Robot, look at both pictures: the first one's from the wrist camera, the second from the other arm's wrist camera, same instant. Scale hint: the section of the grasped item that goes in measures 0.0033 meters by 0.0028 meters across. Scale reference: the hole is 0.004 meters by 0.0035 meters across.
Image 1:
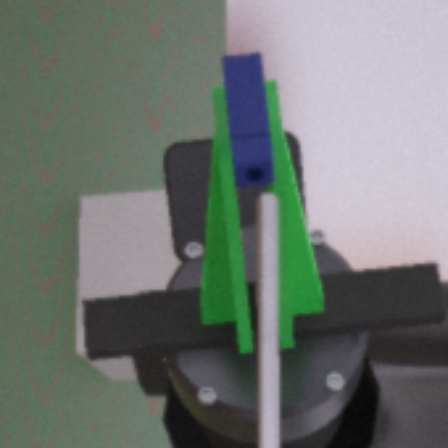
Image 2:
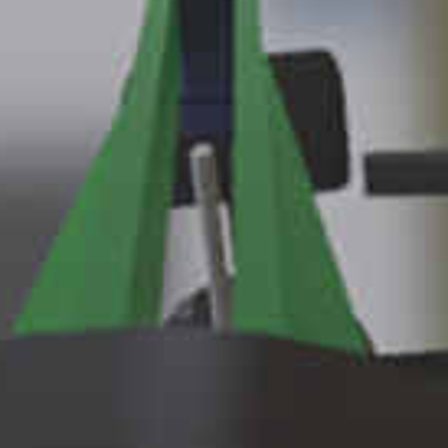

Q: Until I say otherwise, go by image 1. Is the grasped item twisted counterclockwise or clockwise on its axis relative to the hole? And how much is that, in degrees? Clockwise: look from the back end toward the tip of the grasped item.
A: Hard to tell from this view: probably between 22° clockwise and 26° counterclockwise. A closer look or another angle would help.
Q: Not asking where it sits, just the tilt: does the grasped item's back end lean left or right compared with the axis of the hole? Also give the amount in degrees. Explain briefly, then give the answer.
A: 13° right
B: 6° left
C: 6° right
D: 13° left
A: Tip at (267, 198)
30 mm back along its center line: (268, 373)
If it were straight, that would be at (286, 364)
The difference has a component of 19.2 px left
At about 6.49 px/mm, that's 19.2 / 6.49 = 3.0 mm
Its back end leans asin(3.0 / 30) = 6° that way, so its tip points right
So: B
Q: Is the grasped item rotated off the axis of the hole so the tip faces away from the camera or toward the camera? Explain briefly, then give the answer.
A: Tip at (267, 198)
30 mm back along its center line: (268, 373)
If it were straight, that would be at (286, 364)
The difference has a component of 8.7 px away from the camera
At about 3.05 px/mm, that's 8.7 / 3.05 = 2.9 mm
Its back end leans asin(2.9 / 30) = 6° that way, so its tip points toward the camera
So: Toward
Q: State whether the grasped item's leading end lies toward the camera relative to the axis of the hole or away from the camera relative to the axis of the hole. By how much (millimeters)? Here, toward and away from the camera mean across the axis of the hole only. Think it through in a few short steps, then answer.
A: Tip at (267, 198), hole at (254, 174)
Gap along the axis ≈ 11.5 mm
Pushed straight in, it lands at (260, 139)
Its miss has a component of 34.2 px toward the camera
Scale that way ≈ 4.08 px/mm
Offset = 34.2 / 4.08 = 8.4 mm
So: Toward, 8.4 mm
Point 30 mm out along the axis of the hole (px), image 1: (271, 327)
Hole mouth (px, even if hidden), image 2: (210, 120)
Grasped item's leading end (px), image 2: (201, 150)
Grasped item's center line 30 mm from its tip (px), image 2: (223, 313)
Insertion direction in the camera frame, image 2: [0.00, -0.86, -0.52]
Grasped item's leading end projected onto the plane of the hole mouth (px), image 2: (200, 84)
